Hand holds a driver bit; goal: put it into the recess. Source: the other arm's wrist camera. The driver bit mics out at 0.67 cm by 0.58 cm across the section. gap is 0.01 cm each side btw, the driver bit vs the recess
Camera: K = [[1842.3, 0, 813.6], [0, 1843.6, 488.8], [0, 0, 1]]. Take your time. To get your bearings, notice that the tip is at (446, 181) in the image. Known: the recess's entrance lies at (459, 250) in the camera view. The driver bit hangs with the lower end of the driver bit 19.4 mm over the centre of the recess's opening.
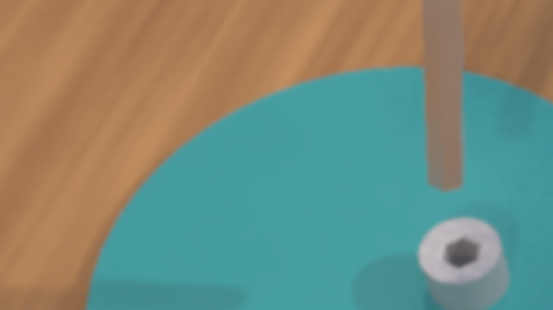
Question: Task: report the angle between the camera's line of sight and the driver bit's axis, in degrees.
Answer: 52.5 degrees
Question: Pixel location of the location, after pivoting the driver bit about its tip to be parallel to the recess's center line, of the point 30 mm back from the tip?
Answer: (407, 57)
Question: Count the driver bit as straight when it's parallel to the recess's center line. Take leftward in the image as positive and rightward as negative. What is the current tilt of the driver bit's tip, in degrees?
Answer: 12.7°
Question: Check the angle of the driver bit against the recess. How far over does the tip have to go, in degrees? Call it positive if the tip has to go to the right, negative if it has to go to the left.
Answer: +12.7°
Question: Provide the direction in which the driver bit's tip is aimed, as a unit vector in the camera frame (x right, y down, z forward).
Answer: [-0.12, 0.68, 0.72]
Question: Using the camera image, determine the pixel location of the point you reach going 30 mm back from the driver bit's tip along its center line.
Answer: (442, 29)
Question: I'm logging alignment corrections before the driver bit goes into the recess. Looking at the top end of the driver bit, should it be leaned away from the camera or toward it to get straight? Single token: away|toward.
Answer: toward
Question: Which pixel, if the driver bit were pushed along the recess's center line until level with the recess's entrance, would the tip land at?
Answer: (468, 251)
